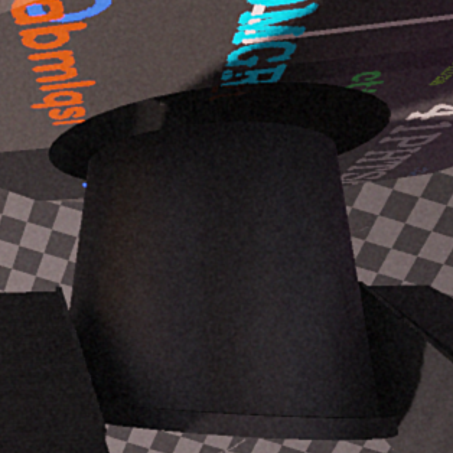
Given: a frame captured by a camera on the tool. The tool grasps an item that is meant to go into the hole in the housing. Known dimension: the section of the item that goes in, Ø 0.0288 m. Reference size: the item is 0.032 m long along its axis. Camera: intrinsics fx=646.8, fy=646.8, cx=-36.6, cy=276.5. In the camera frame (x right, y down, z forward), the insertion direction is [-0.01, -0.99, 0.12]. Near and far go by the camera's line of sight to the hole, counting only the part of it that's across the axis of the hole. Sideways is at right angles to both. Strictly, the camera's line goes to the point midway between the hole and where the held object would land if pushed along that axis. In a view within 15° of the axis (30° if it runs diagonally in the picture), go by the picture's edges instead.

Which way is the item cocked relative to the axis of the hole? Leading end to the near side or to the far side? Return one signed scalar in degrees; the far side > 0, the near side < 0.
1

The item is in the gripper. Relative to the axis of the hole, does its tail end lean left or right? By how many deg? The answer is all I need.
Left, 3°

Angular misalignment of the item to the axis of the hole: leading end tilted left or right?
Right

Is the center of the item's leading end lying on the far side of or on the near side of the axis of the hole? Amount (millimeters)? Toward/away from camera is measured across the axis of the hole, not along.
Far side, 4 mm

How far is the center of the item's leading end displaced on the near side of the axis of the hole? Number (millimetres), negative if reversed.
-4
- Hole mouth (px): [205, 146]
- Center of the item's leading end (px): [204, 162]
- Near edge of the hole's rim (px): [202, 88]
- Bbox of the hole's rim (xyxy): [48, 82, 390, 186]
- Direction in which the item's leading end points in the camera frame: [0.04, -0.99, 0.12]
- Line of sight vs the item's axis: 73°
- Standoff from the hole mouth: 1 mm
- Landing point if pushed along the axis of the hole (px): [204, 156]
